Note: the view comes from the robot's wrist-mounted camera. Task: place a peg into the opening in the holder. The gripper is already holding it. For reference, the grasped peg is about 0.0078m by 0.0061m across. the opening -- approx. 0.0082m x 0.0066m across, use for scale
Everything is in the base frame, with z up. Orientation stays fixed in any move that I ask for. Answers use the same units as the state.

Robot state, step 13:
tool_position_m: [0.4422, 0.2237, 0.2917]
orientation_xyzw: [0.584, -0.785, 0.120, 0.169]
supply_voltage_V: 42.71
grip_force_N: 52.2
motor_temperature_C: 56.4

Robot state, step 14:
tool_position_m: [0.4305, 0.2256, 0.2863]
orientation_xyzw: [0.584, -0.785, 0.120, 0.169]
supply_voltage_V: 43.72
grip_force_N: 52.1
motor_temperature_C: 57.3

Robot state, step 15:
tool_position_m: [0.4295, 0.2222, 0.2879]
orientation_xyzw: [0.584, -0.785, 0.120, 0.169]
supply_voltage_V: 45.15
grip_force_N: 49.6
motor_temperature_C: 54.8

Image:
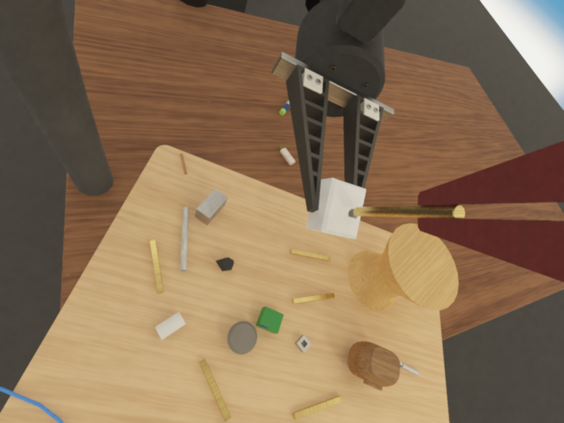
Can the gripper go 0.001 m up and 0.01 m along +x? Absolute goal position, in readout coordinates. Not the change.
[0.4395, 0.2222, 0.2889]

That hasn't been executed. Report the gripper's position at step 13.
[0.4422, 0.2237, 0.2917]
